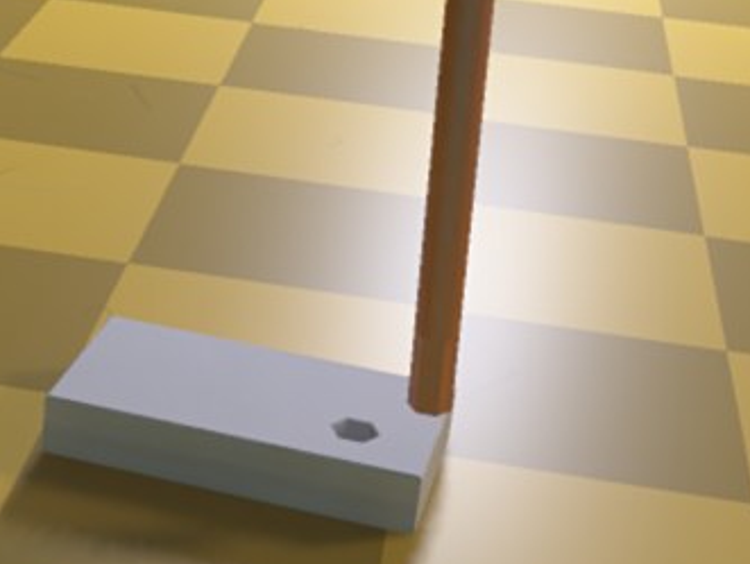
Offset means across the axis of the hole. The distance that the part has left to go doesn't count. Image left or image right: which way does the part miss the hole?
Image right
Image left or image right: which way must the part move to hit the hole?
Image left
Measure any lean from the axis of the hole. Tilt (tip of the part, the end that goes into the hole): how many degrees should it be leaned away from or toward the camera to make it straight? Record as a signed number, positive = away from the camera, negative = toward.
4°
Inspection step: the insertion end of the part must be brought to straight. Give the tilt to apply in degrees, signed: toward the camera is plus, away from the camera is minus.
-4°
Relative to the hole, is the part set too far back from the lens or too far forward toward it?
Too far forward toward the lens, 4 mm.
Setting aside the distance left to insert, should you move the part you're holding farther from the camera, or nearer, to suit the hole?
Farther
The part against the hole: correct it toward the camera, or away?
away
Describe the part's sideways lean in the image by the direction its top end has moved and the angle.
Left, 2°
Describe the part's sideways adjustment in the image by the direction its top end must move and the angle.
Right, 2°
